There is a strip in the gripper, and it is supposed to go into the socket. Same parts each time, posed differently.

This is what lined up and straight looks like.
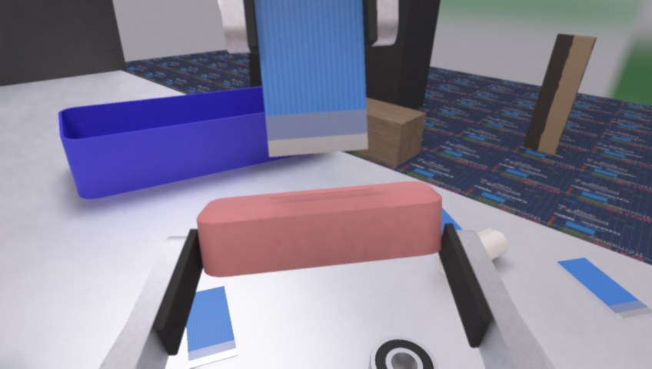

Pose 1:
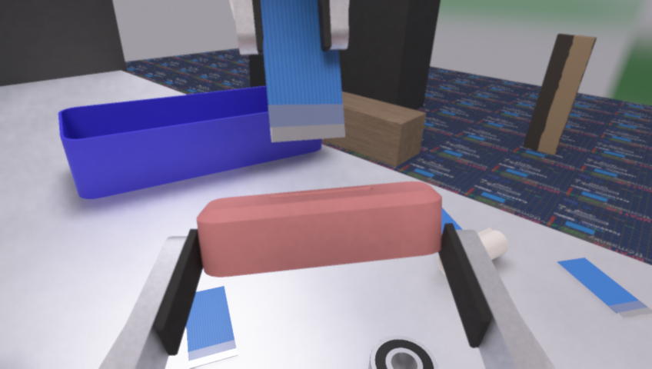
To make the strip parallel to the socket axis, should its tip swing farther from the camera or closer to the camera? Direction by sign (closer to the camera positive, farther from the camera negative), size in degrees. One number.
-6.6
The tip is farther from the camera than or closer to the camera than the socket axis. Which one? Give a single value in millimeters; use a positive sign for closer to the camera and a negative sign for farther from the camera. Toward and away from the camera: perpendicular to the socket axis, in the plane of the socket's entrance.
-15.9
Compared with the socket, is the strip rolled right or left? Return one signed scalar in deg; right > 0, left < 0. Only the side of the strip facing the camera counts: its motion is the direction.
28.5
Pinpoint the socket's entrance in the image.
(321,192)
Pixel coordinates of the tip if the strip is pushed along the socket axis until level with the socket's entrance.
(313,180)

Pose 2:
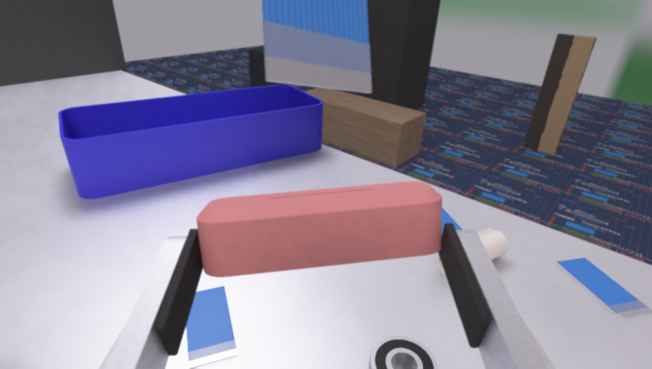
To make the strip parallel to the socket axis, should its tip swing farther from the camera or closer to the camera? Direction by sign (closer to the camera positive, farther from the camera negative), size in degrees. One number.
-10.8
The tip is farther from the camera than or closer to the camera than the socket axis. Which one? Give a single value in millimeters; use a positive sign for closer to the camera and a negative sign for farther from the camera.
19.7
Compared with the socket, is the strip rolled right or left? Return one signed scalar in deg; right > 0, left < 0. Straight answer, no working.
32.1
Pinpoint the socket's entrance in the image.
(321,192)
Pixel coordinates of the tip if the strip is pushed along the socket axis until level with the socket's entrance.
(332,215)

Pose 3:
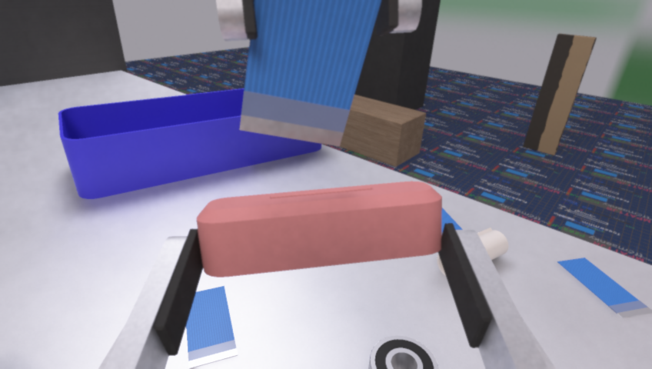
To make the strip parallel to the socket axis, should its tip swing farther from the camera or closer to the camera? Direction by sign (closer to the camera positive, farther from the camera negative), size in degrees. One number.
22.9
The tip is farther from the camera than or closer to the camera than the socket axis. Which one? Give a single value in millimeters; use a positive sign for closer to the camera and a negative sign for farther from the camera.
0.4
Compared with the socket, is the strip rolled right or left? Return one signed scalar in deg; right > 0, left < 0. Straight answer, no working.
0.0
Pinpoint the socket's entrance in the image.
(321,192)
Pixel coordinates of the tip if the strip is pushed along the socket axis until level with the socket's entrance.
(295,195)
